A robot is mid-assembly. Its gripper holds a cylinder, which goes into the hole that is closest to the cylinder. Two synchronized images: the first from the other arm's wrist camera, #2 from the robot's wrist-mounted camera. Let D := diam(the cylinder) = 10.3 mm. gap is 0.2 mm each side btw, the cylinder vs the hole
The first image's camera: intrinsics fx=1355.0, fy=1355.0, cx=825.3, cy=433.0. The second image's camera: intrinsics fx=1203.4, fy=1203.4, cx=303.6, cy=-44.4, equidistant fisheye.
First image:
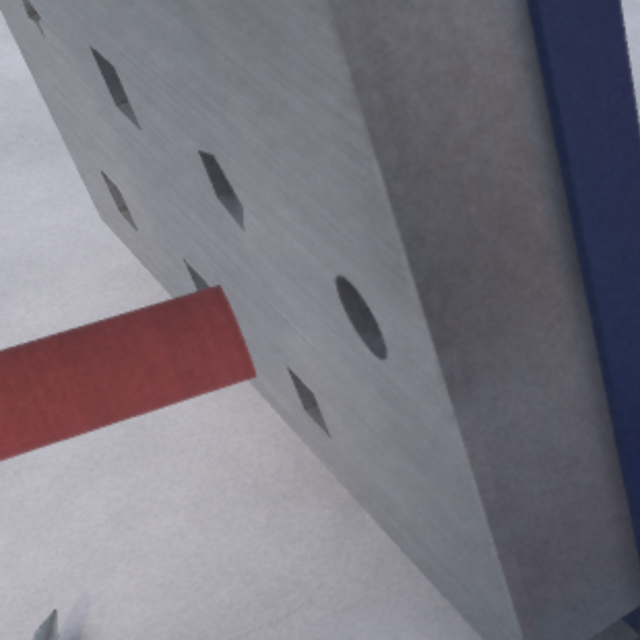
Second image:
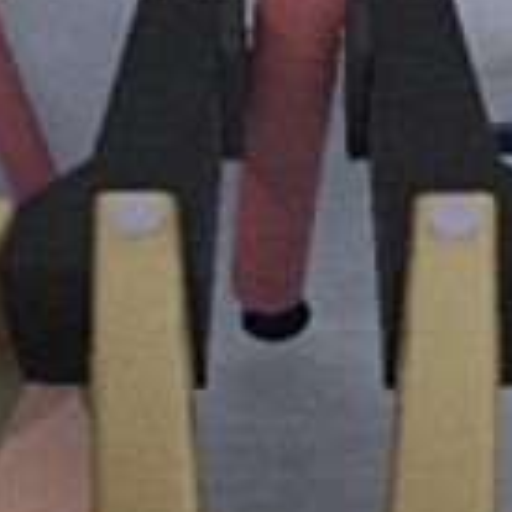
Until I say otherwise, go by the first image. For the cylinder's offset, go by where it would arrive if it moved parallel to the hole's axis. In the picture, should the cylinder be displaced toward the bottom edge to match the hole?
Yes

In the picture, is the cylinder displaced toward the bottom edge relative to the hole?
No

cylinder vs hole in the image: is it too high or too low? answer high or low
high

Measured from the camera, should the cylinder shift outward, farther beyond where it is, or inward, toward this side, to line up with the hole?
Outward

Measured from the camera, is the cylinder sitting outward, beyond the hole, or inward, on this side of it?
Inward

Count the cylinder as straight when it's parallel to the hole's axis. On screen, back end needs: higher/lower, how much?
Lower, 8°

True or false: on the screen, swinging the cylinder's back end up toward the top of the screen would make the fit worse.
True

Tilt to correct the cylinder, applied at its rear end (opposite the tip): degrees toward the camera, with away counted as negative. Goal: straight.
6°

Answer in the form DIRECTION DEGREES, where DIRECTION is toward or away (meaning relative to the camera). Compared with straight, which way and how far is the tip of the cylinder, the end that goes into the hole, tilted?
toward 6
